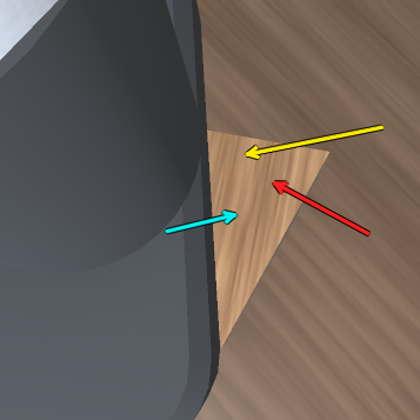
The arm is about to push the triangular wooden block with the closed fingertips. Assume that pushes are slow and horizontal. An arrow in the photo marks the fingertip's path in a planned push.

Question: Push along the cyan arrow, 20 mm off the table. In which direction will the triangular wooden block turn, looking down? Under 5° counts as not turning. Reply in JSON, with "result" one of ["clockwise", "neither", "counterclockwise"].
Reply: {"result": "neither"}

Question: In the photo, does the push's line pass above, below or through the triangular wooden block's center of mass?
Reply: Through it

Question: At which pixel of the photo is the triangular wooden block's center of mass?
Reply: (249, 212)

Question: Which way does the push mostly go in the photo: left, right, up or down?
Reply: right
